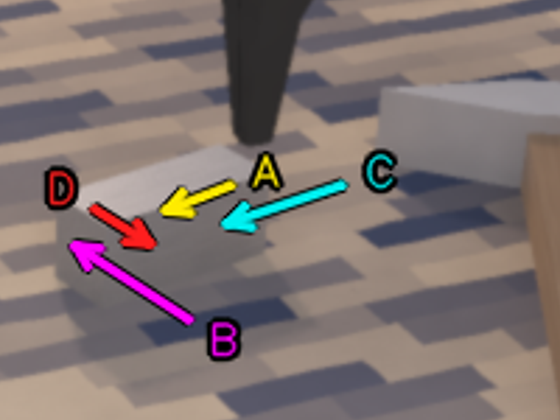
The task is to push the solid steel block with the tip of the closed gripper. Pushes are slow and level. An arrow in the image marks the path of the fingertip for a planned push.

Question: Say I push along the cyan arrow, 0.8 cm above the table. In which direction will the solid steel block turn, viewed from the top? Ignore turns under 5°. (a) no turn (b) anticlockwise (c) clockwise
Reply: a
